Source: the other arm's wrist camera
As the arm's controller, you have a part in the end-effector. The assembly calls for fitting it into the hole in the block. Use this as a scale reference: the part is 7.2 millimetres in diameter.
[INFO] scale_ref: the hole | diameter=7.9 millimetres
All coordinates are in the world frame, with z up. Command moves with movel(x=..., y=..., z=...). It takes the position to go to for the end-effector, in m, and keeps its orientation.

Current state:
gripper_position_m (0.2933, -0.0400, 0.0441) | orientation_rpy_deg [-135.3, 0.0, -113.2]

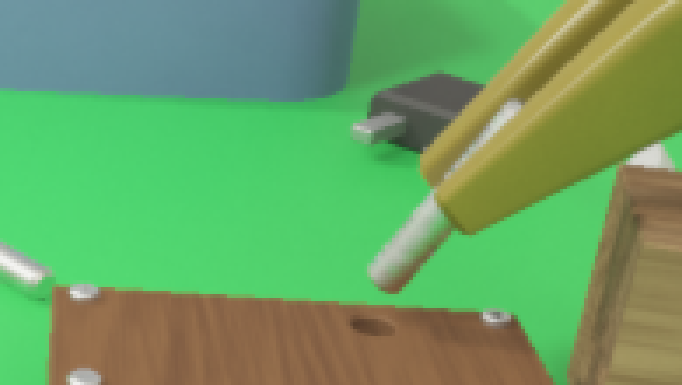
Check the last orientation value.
[-135.3, 0.0, -113.2]

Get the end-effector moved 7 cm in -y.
movel(x=0.2933, y=-0.1100, z=0.0441)
